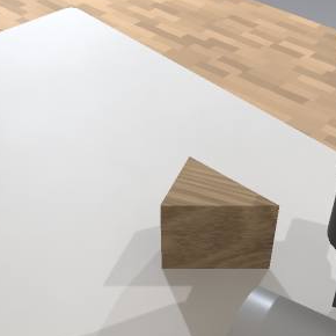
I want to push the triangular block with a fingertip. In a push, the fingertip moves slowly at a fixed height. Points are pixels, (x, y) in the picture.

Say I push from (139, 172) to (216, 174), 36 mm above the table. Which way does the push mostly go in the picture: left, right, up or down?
right

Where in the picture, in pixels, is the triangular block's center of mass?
(207, 221)

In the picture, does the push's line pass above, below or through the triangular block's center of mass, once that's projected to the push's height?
Above it

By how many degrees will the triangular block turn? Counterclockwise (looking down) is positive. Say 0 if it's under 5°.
-33
